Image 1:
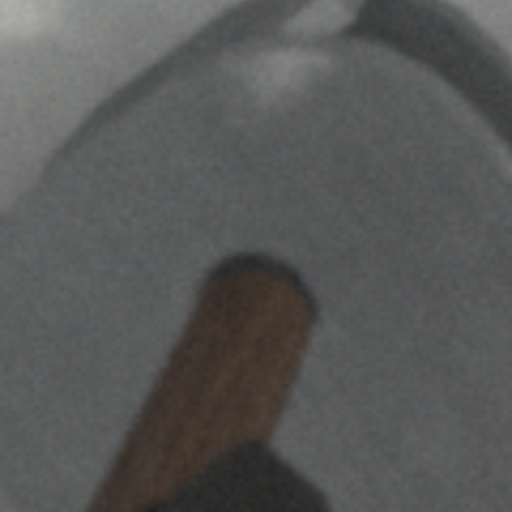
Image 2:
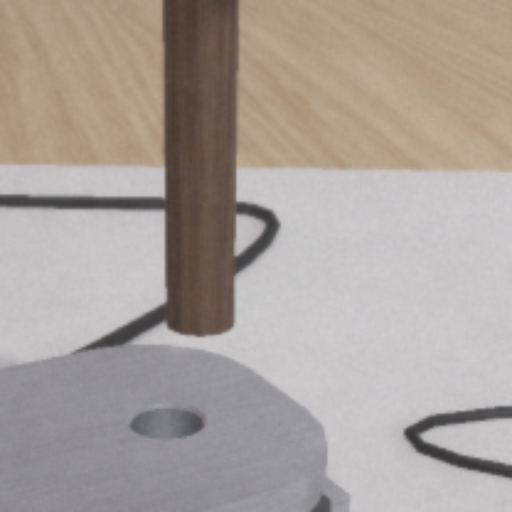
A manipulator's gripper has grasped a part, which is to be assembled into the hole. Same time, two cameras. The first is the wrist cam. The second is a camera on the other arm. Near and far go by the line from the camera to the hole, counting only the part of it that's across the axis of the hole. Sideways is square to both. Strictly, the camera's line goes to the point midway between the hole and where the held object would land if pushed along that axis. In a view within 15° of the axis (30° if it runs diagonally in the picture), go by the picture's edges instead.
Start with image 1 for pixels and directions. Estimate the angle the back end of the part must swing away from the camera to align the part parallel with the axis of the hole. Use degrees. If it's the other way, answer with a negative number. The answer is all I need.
0
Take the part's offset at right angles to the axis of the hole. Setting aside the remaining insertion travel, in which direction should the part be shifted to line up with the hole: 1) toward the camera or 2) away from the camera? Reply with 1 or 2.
2
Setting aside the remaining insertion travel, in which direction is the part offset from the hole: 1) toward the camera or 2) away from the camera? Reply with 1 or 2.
1
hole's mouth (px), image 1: [253, 315]
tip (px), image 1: [252, 327]
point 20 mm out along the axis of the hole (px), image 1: [208, 411]
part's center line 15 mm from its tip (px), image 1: [216, 404]
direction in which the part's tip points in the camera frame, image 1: [0.13, -0.26, 0.96]
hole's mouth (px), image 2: [166, 420]
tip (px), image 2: [200, 323]
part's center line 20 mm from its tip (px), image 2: [200, 172]
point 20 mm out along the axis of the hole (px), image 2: [165, 283]
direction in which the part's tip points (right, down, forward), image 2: [-0.01, 0.90, 0.43]
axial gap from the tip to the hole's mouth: 15.8 mm
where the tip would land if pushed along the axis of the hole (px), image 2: [200, 431]
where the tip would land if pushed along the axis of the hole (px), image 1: [284, 257]
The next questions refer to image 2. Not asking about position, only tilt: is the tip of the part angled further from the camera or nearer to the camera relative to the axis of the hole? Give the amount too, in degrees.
0°
